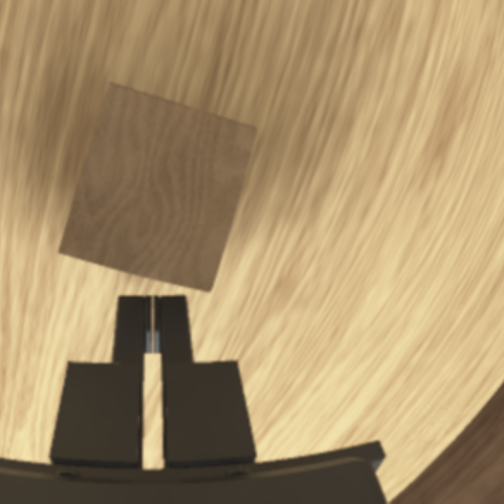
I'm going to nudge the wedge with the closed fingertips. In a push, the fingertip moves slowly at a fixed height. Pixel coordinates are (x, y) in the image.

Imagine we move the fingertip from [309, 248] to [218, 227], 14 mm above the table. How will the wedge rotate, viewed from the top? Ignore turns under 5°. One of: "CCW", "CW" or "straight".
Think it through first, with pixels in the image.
In the image, it goes mostly left.
The center of mass is at [153, 201]. Projected to the push's height, it's at [154, 210].
The push's line passes through the center of mass.
Pushing left, through the center of mass, slides it with almost no turn.
Answer: straight
